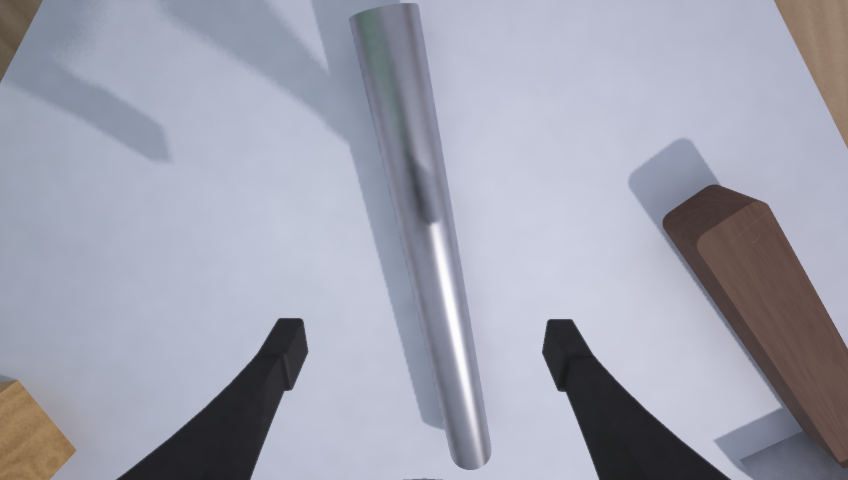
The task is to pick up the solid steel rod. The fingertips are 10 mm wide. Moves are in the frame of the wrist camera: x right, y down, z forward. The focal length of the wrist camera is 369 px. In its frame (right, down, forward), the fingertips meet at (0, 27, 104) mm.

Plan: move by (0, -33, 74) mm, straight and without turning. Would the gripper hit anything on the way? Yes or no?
Yes
